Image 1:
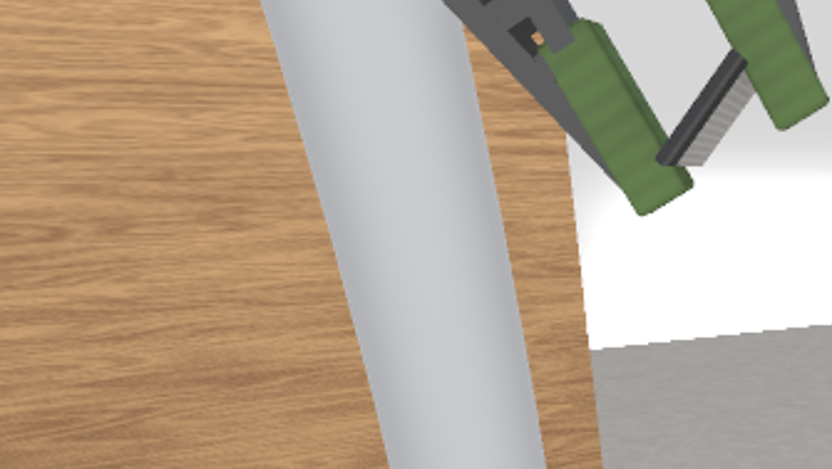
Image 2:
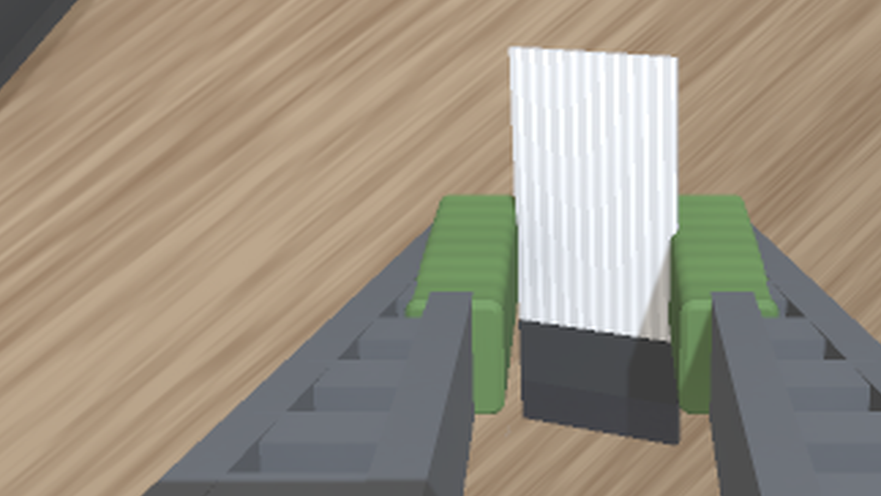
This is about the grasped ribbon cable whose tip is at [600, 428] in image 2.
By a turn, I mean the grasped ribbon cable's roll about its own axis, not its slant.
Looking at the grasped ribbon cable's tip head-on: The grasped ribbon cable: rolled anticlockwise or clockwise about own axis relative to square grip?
anticlockwise

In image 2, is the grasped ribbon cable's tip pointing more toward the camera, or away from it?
away
